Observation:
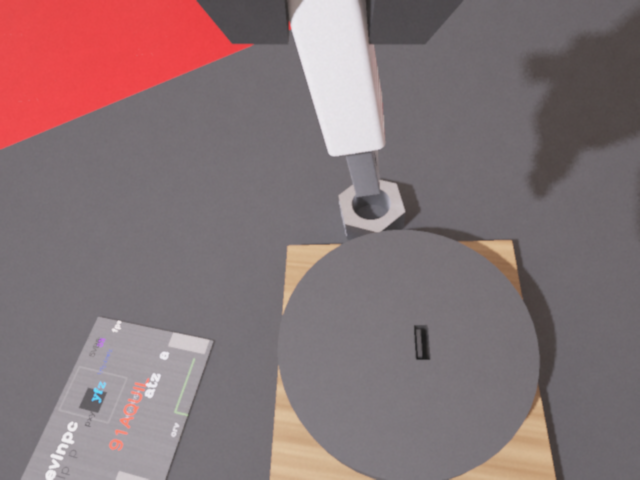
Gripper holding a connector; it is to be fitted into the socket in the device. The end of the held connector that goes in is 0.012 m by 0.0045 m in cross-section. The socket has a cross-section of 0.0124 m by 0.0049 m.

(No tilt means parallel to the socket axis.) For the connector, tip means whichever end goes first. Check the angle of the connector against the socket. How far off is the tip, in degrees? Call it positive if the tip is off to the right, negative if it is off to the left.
+8.0°

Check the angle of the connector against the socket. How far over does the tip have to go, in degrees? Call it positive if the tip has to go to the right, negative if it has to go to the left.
-8.0°

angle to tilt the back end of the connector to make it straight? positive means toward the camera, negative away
+5.7°

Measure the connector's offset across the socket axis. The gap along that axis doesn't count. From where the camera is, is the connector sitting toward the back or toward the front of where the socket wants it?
back

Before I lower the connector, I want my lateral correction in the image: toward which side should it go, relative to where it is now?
The right.

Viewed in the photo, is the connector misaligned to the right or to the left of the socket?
Left

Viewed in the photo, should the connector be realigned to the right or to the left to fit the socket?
Right
